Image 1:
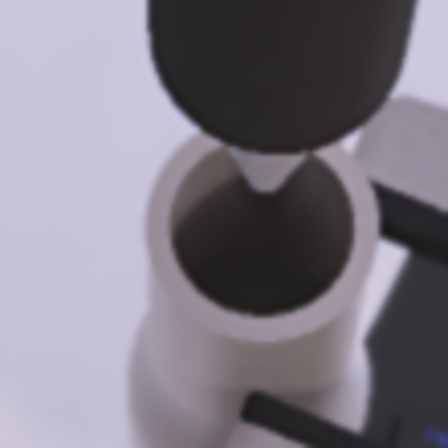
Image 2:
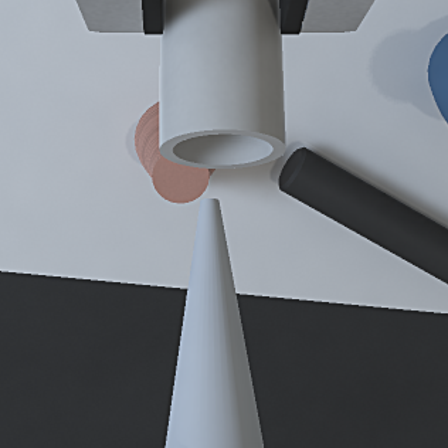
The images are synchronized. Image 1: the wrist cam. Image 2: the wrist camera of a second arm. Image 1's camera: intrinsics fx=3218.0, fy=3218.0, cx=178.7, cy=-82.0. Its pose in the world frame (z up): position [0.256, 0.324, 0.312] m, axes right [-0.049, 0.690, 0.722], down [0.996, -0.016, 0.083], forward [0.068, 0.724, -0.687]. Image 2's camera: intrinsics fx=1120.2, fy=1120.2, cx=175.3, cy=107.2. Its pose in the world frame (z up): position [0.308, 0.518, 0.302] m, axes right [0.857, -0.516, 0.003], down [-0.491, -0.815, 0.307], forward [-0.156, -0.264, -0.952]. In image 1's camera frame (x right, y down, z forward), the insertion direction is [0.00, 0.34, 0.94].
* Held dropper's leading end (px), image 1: (265, 174)
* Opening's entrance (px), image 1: (262, 226)
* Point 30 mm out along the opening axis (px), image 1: (275, 87)
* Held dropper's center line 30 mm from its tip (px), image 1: (278, 27)
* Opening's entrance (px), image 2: (222, 150)
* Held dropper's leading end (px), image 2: (209, 200)
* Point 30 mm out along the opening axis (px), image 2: (226, 411)
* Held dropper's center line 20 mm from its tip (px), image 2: (213, 375)
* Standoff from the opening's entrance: 6.0 mm
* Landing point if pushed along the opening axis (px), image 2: (209, 151)
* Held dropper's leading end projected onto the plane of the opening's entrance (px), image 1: (262, 200)
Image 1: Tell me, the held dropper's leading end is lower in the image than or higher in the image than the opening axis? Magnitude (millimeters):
Higher, 1.7 mm
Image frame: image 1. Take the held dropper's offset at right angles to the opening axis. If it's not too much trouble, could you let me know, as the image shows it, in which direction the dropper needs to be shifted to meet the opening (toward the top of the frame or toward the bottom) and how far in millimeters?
Toward the bottom of the frame, 1.7 mm
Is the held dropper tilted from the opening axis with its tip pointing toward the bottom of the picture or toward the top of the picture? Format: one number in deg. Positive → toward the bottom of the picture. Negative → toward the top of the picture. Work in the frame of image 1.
0
